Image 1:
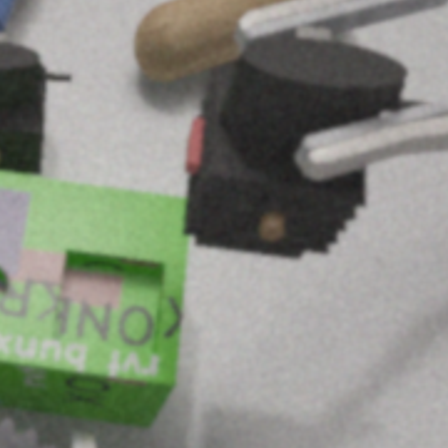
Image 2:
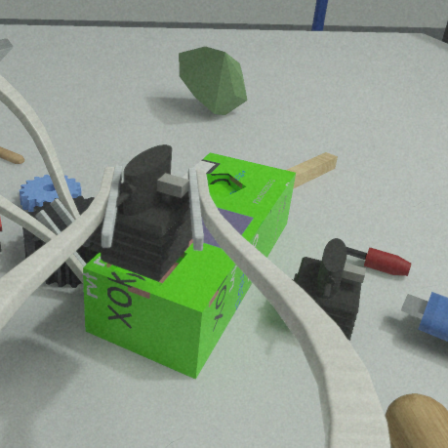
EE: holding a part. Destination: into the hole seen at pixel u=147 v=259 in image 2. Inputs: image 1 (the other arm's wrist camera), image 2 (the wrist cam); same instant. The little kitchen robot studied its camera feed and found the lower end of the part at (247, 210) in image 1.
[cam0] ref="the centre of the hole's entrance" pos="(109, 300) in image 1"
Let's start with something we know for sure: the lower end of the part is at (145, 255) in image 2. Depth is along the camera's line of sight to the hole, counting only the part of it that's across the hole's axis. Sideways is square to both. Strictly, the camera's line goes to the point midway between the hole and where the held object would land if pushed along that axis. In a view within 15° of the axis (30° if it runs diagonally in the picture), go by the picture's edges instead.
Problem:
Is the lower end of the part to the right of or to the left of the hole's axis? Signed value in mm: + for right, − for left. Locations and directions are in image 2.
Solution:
-0.5
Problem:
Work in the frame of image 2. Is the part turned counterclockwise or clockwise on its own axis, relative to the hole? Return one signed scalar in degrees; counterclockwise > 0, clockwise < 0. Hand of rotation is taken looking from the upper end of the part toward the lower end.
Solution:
0.0
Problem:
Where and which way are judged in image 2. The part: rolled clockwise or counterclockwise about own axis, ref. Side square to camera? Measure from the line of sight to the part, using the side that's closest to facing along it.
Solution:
Clockwise
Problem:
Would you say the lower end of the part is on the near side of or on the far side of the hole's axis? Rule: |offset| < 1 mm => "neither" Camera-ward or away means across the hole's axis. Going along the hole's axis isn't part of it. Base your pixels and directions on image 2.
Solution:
Near side
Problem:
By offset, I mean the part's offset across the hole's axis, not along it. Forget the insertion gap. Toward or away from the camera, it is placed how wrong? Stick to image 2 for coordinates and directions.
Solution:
Too much toward the camera
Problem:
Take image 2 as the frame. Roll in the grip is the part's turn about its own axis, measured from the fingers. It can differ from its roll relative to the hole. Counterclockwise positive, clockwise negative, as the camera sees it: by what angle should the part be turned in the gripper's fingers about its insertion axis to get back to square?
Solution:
26.9°
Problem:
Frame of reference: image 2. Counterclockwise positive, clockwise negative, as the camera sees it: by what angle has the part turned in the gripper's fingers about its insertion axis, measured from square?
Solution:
-26.9°
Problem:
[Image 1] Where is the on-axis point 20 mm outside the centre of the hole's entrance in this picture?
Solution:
(120, 254)
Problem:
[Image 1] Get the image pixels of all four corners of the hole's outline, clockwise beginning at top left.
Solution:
(65, 248), (166, 262), (156, 354), (51, 339)
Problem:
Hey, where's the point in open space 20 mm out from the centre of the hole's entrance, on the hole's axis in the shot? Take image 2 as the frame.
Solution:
(148, 219)
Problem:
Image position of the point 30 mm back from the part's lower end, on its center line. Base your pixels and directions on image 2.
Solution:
(148, 179)
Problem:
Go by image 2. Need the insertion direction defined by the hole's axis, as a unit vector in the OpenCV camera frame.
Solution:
[-0.02, 0.89, 0.46]
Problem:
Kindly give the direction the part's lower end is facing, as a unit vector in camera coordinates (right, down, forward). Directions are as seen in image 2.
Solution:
[-0.03, 0.88, 0.47]
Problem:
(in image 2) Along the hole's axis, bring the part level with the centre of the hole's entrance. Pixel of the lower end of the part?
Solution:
(144, 306)
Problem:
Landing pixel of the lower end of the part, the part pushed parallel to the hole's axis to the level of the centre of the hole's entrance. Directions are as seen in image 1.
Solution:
(217, 268)
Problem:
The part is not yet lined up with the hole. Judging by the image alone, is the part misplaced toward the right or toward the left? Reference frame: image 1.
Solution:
Toward the right
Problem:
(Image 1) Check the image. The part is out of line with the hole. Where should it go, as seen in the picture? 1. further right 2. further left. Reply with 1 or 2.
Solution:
2
